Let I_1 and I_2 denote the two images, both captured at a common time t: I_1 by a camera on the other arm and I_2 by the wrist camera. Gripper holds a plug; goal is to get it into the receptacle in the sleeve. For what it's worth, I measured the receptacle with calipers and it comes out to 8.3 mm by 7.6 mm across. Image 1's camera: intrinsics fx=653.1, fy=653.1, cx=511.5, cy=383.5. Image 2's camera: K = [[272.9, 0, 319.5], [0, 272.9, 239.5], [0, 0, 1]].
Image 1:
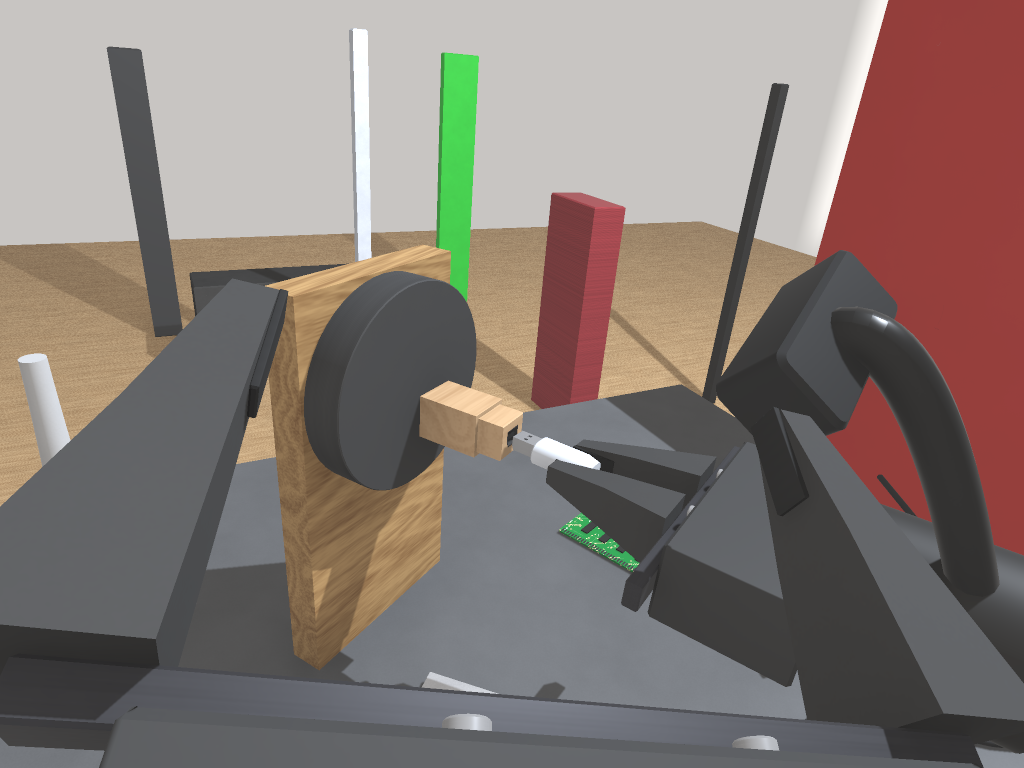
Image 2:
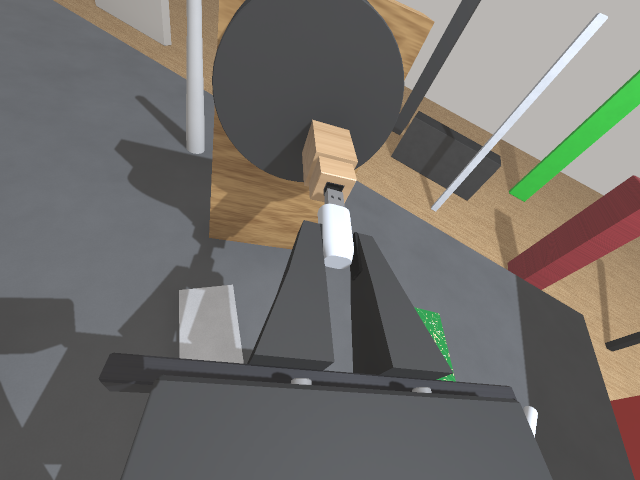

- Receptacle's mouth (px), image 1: [512, 436]
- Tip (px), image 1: [516, 440]
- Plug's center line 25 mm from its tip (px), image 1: [563, 460]
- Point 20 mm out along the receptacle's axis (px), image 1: [550, 450]
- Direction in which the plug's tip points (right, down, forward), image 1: [-0.82, -0.31, 0.48]
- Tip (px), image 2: [332, 195]
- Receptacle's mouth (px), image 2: [332, 190]
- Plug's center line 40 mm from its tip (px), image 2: [337, 262]
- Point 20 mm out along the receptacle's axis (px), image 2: [337, 219]
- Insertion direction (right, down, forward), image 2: [-0.08, -0.77, 0.64]
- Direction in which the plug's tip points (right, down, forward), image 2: [-0.02, -0.77, 0.64]
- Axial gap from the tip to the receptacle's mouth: 2.6 mm
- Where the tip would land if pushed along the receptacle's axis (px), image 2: [331, 191]
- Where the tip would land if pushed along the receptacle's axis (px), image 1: [511, 438]

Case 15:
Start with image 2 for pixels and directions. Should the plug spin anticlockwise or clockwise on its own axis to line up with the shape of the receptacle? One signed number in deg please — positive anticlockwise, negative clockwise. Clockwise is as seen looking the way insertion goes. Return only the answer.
1.4

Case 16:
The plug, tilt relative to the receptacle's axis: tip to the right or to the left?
Right

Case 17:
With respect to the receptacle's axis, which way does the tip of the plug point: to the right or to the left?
Right
